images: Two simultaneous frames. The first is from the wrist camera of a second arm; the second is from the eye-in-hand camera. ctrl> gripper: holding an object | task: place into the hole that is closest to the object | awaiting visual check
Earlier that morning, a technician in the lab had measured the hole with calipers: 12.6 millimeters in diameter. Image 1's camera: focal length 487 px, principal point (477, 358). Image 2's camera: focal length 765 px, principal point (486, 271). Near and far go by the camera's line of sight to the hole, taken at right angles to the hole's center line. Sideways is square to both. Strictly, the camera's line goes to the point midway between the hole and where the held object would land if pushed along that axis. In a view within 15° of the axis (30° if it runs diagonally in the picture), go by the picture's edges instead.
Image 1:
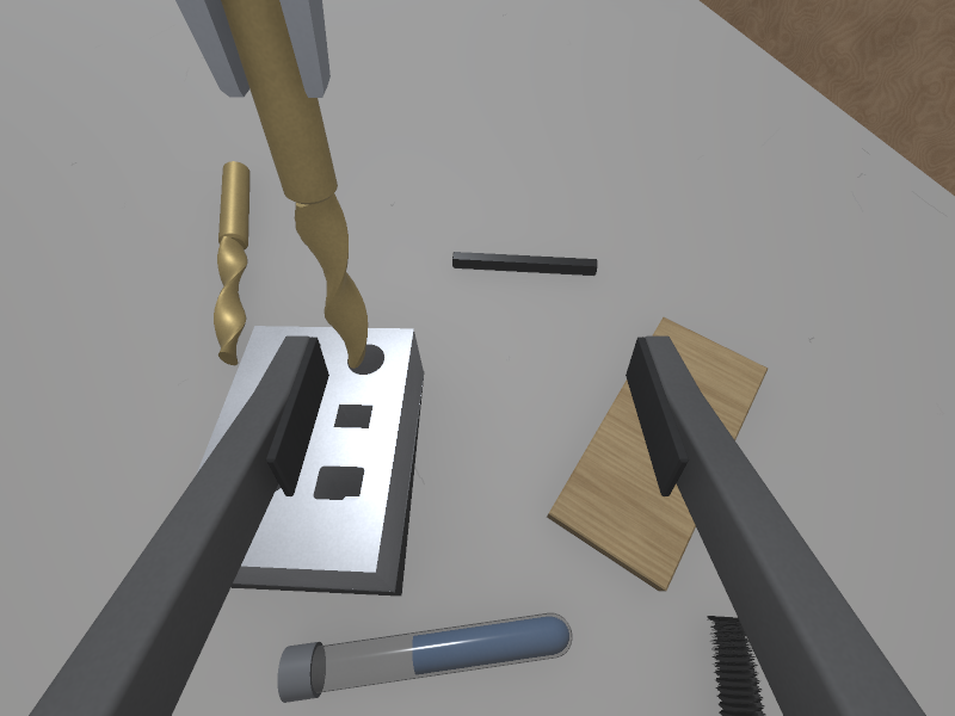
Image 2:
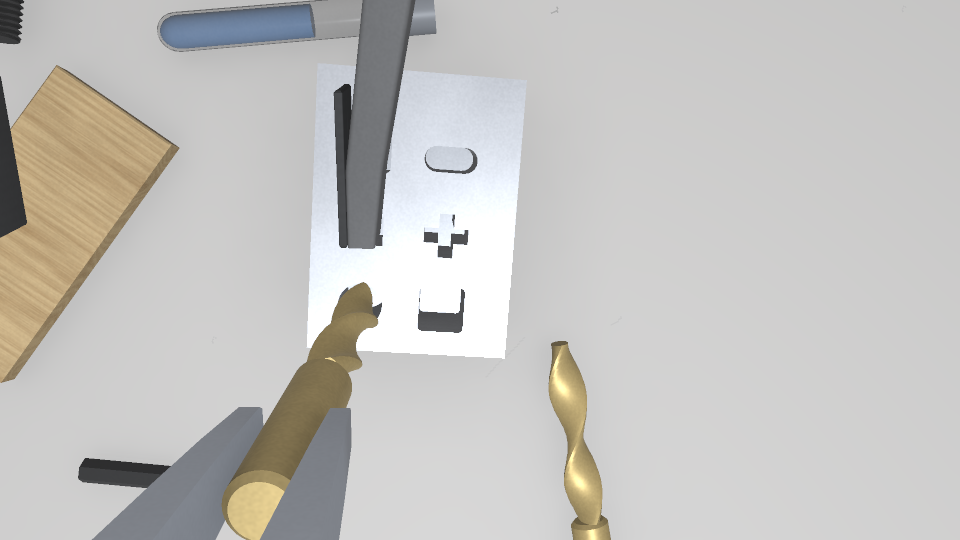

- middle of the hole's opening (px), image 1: (366, 359)
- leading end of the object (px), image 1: (356, 353)
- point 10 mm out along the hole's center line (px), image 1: (359, 341)
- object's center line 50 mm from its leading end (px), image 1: (320, 224)
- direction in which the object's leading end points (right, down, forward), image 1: [-0.01, 0.64, 0.77]
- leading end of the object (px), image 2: (363, 302)
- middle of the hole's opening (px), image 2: (359, 305)
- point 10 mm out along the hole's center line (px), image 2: (356, 312)
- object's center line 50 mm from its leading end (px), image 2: (331, 368)
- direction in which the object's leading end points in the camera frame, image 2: [-0.02, -0.25, 0.97]
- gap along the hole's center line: 5.9 mm
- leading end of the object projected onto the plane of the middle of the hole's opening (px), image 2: (364, 298)
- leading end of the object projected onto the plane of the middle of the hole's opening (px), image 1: (361, 364)
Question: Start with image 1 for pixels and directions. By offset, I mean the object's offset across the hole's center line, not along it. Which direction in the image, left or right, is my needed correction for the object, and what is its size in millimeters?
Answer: Right, 2.1 mm
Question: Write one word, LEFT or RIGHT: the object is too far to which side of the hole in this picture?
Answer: LEFT
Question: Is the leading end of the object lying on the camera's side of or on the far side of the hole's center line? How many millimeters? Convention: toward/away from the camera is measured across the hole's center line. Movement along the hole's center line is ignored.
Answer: camera's side, 1.1 mm
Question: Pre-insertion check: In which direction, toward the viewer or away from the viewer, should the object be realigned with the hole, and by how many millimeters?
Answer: Away from the viewer, 1.1 mm
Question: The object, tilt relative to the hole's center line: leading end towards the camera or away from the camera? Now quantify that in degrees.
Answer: towards, 3°
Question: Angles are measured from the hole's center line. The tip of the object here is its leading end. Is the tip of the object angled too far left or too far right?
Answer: Too far left
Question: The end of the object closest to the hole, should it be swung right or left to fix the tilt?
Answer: It should be swung right.
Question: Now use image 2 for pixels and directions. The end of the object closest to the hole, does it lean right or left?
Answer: It leans right.
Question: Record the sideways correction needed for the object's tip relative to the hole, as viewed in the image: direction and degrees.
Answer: Left, 3°
